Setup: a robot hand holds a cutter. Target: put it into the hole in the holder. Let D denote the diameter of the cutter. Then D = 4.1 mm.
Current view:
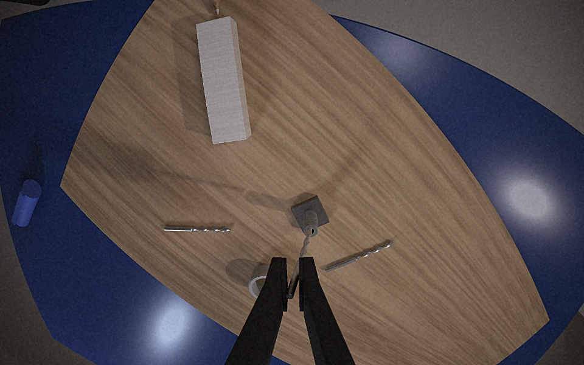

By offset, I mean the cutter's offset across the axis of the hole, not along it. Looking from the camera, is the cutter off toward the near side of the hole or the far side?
Near side
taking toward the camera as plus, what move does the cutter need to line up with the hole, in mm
-3.8 mm
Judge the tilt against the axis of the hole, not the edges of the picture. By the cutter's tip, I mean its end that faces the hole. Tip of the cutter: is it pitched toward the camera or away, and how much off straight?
Toward, 4.3°
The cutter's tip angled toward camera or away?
toward
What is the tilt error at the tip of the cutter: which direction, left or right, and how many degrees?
Right, 10.1°
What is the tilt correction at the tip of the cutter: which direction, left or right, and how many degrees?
Left, 10.1°
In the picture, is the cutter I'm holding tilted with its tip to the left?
No
